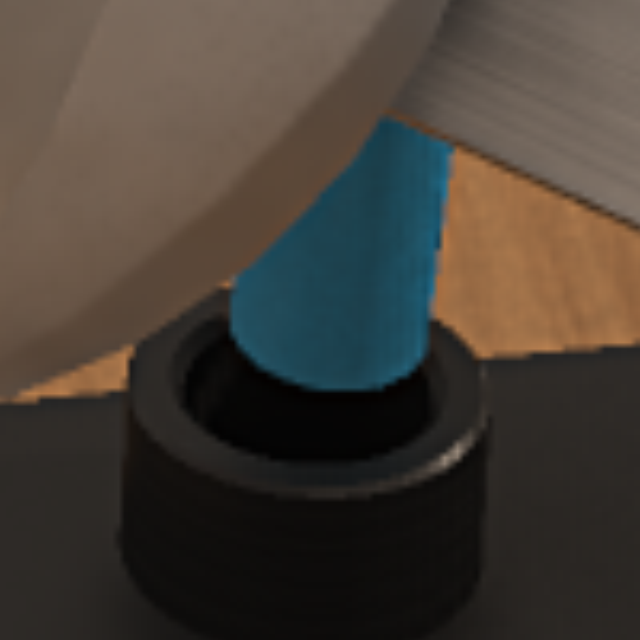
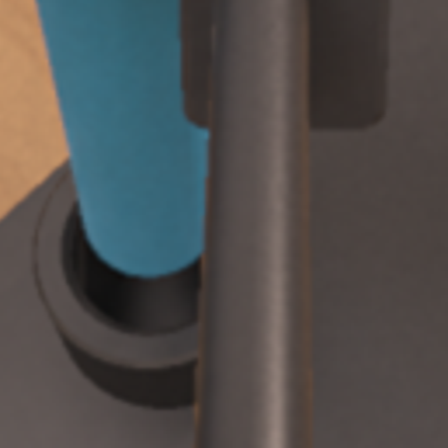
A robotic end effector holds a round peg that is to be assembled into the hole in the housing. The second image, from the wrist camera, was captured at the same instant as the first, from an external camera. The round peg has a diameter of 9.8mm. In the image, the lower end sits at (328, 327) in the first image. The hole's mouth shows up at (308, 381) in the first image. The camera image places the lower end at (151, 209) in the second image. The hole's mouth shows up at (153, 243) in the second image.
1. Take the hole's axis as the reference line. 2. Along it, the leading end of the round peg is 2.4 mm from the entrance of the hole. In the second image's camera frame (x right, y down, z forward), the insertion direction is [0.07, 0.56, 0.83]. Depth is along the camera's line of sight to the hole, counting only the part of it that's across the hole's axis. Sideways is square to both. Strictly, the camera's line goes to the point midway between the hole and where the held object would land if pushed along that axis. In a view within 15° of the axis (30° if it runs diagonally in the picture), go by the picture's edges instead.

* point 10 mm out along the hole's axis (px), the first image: (315, 218)
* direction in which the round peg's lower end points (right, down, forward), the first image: [0.00, 0.85, 0.53]
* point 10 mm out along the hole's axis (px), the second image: (135, 191)
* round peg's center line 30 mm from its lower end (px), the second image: (124, 26)
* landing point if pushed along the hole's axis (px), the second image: (155, 221)
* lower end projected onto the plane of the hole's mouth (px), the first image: (326, 365)
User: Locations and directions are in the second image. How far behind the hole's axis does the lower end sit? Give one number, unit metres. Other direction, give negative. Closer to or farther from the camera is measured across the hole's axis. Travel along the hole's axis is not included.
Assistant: +0.0015
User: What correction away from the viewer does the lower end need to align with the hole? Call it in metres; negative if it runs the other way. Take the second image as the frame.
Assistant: -0.0015
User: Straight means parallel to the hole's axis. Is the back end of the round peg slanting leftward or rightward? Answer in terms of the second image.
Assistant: It slants rightward.
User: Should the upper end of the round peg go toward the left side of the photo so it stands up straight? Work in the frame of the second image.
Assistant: Yes
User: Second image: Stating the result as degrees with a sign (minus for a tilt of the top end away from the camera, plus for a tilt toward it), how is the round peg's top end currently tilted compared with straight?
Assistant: +2°
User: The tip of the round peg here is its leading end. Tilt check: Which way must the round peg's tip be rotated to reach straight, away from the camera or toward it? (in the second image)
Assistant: The tip must be rotated 2° toward the camera.
